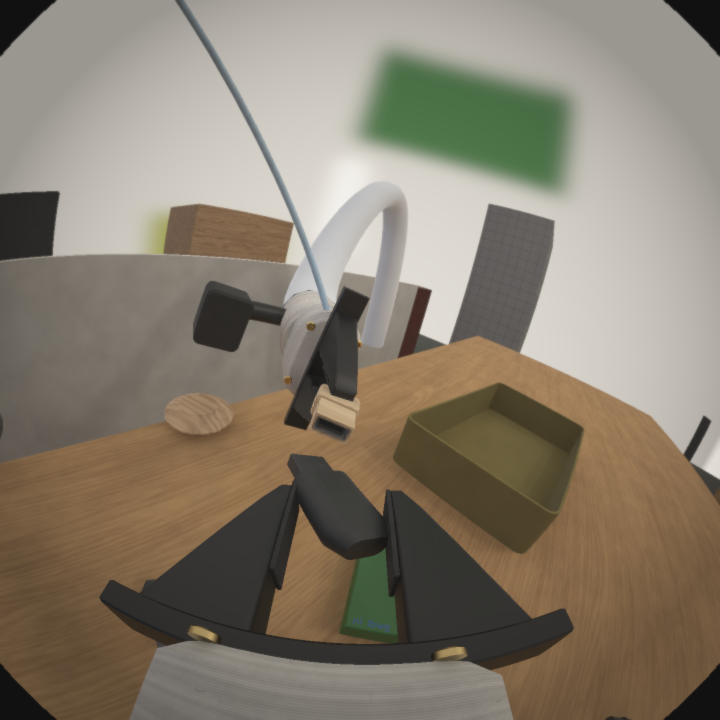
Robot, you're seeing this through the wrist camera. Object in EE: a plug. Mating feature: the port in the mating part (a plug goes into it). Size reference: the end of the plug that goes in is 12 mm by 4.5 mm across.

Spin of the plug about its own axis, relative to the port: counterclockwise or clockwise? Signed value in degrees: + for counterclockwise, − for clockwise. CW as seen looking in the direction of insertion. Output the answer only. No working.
1
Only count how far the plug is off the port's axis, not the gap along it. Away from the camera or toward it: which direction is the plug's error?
Away from the camera.
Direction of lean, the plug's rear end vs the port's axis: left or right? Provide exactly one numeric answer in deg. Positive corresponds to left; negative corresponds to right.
-30
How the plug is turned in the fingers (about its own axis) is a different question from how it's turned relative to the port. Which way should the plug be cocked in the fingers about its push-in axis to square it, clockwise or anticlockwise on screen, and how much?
anticlockwise, 22°
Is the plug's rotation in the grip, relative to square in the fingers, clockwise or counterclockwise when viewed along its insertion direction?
Clockwise
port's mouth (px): (331,429)
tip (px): (305,460)
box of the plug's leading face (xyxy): [286, 452, 323, 467]
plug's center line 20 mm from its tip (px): (331,499)
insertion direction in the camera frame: [0.01, -0.30, 0.95]
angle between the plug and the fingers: 30 deg
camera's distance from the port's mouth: 10.8 cm
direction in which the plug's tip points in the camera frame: [-0.50, -0.28, 0.82]
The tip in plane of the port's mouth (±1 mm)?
no
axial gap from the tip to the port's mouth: 1.64 cm
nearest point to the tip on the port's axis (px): (326,455)
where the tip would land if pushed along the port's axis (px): (312,434)
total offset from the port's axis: 0.77 cm
